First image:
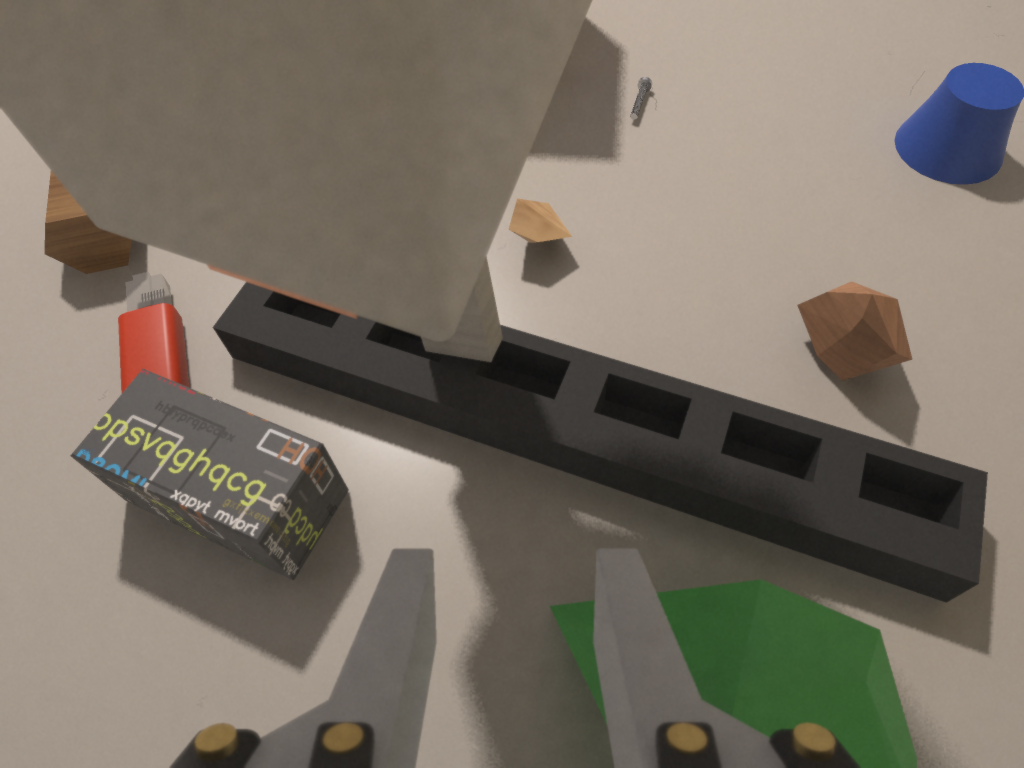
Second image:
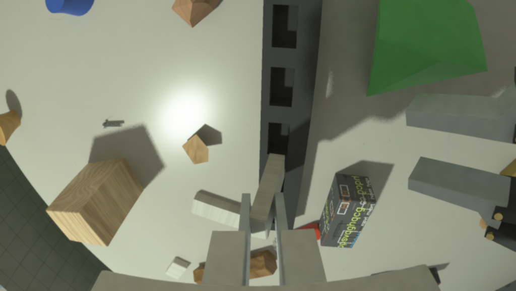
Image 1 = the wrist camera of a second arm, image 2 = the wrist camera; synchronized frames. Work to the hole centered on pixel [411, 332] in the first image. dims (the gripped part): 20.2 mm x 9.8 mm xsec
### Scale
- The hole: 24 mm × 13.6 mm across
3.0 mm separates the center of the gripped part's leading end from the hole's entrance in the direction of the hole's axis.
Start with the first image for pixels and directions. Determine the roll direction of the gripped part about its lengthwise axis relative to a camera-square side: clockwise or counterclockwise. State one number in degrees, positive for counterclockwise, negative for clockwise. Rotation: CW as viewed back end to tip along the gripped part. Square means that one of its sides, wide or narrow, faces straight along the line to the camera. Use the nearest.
-32
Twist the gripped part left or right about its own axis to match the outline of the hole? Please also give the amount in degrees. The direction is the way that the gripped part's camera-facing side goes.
Left, 3 degrees
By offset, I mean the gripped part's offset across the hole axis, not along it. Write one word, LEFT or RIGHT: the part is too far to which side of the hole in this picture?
RIGHT
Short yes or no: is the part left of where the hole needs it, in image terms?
No
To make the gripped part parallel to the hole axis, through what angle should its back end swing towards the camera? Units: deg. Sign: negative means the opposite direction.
11
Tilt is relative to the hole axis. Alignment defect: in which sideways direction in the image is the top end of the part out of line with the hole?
Left
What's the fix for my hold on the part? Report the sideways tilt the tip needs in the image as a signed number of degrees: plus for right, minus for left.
-3°
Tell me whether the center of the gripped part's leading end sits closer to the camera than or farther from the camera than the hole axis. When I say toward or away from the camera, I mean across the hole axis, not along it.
Closer
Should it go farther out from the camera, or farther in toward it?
Farther out from the camera, 10.7 mm.
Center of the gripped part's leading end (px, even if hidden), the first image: (464, 346)
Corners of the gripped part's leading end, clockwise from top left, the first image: (440, 332), (499, 341), (489, 361), (430, 351)
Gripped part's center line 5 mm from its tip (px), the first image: (461, 334)
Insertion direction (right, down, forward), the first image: [0.03, 0.52, 0.86]
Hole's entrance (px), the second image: (275, 181)
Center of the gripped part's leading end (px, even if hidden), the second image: (277, 164)
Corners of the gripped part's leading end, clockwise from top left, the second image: (271, 153), (283, 155), (283, 174), (272, 173)
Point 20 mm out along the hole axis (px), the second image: (272, 200)
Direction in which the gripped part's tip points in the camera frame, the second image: [0.26, -0.64, 0.72]
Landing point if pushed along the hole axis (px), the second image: (277, 161)
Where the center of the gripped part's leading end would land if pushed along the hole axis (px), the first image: (465, 352)
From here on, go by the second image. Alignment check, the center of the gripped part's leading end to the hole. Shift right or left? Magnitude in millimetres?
Left, 0.4 mm
